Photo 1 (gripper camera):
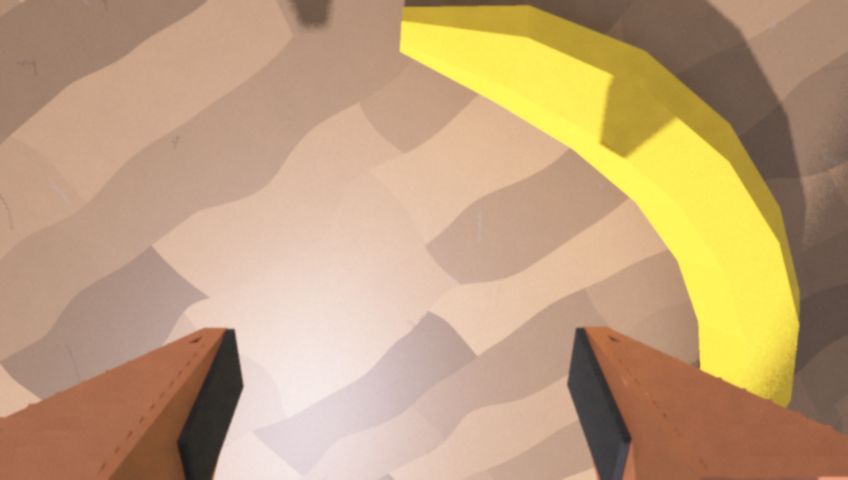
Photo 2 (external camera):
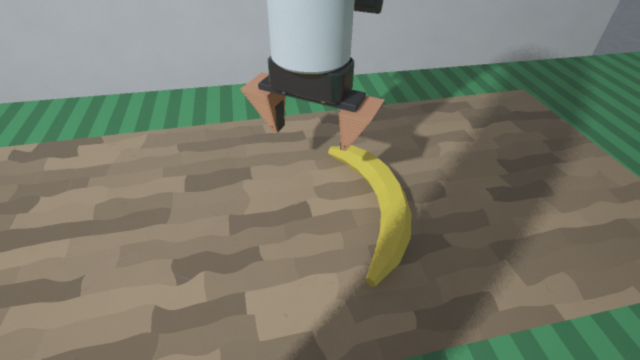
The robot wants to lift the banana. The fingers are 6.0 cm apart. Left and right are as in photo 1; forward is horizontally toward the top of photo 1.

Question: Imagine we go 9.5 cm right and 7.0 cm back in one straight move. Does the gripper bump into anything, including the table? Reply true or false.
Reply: false
